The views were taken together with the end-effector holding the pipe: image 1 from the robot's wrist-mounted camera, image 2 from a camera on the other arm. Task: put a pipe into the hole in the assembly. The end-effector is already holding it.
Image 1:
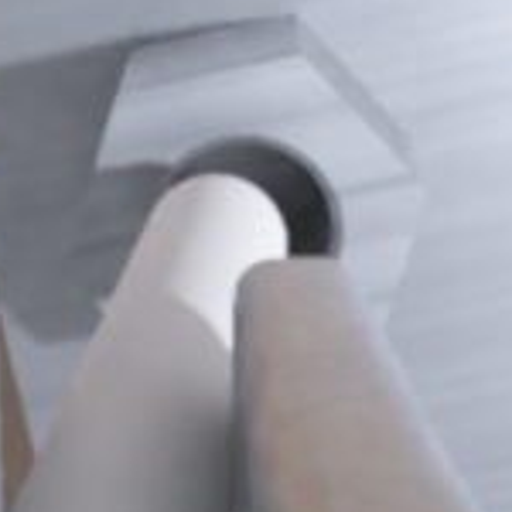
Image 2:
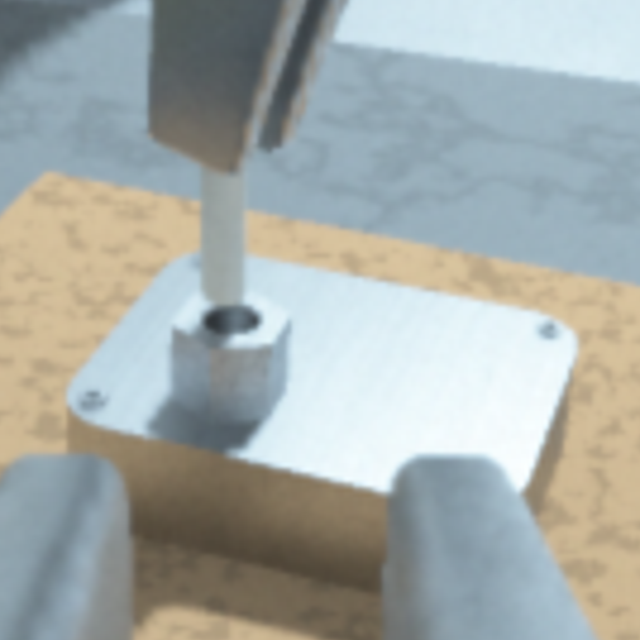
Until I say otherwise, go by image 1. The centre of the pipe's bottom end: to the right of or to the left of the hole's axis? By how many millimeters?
left, 1.4 mm
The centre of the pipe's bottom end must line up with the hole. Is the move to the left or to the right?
right
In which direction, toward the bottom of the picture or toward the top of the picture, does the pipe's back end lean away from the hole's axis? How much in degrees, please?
down, 0.9°
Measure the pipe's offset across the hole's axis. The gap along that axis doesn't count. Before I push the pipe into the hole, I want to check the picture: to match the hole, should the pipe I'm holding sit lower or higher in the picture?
lower
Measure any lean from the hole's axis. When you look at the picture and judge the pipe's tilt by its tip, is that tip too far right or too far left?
The tip is too far right.
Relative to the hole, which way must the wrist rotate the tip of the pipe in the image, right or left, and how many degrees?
Left, 4.4 degrees
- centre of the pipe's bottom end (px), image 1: (215, 242)
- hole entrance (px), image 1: (245, 230)
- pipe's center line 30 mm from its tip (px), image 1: (132, 493)
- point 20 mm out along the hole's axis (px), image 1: (245, 357)
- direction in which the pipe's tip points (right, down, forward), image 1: [0.11, -0.15, 0.98]
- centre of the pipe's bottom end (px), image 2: (223, 293)
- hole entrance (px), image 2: (231, 318)
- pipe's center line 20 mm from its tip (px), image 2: (223, 182)
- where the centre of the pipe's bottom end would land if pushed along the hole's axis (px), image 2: (222, 321)
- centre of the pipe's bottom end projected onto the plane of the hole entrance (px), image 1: (217, 217)
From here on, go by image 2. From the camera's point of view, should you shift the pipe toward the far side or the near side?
The far side
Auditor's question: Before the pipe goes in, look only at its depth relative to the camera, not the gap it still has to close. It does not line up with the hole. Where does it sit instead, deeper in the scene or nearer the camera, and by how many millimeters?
Nearer the camera, 0.8 mm
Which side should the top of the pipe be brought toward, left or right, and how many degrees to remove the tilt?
Right, 1.6°
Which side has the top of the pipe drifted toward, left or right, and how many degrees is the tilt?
Left, 1.6°
